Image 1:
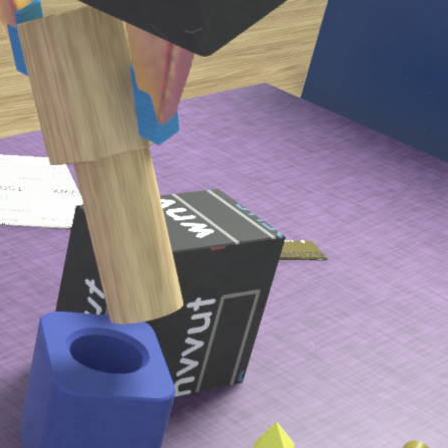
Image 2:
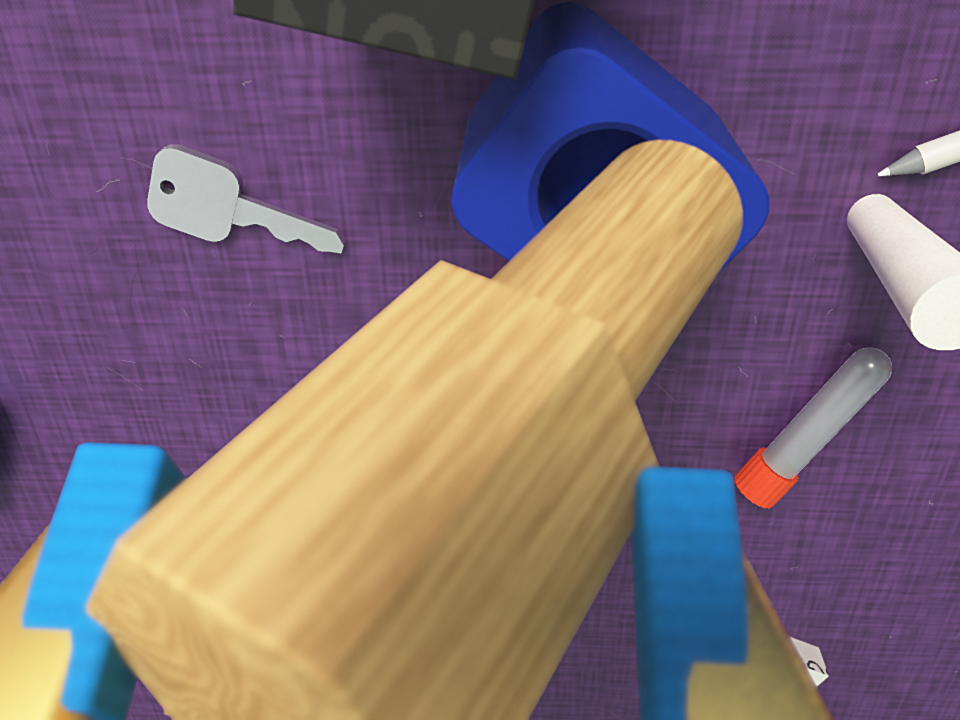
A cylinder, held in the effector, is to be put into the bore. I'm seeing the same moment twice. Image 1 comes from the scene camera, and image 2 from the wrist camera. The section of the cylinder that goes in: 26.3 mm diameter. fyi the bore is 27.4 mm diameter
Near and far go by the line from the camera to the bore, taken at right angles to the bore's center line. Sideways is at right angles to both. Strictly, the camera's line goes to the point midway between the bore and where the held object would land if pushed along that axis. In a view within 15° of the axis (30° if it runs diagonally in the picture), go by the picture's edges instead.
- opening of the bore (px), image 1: (107, 350)
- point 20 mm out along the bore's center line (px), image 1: (117, 302)
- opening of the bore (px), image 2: (605, 199)
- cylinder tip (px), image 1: (146, 311)
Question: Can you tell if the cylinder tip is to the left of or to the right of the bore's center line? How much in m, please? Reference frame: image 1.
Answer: 0.0105 m right
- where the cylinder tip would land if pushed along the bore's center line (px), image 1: (135, 358)
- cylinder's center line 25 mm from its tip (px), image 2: (611, 280)
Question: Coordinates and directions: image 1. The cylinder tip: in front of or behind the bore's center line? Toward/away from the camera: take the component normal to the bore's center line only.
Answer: in front
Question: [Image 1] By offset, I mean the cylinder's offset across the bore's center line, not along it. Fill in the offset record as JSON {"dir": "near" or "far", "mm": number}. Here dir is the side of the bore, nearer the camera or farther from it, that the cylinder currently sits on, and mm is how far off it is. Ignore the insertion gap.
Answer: {"dir": "near", "mm": 1.1}
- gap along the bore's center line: 0.0196 m
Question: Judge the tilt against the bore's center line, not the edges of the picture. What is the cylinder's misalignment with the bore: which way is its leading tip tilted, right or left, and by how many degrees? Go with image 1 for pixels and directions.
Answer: Right, 25 degrees
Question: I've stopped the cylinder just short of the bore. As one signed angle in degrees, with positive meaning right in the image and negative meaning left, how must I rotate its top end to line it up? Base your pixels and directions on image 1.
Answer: 25°
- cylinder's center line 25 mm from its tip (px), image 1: (131, 243)
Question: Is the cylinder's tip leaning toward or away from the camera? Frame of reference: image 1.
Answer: It's leaning toward the camera.
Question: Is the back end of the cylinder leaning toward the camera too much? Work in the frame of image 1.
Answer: No
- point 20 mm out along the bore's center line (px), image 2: (614, 240)
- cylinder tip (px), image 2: (667, 212)
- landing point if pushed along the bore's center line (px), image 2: (653, 173)
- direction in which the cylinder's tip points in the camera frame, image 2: [0.51, -0.55, 0.67]
